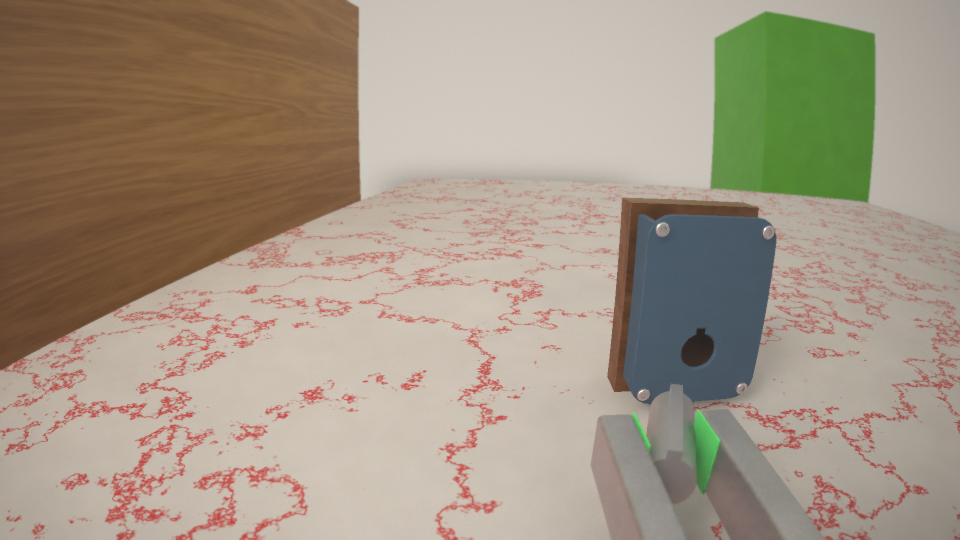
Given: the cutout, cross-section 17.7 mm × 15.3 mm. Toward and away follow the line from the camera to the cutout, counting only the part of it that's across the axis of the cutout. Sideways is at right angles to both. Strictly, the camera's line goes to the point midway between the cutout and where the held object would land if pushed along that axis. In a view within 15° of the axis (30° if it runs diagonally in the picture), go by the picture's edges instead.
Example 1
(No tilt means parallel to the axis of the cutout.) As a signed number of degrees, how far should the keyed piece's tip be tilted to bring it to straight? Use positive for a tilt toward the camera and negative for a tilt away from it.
+16°

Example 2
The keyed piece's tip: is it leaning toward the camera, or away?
away

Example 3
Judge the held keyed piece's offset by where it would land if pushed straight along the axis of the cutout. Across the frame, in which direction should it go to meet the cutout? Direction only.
right

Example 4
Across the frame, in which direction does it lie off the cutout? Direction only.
left

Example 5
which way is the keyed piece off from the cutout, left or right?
left

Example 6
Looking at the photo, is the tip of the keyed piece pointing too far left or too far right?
It's pointing too far right.

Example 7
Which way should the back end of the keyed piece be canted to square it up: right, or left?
It should be canted right.

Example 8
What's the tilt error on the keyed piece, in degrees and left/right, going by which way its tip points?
13° right
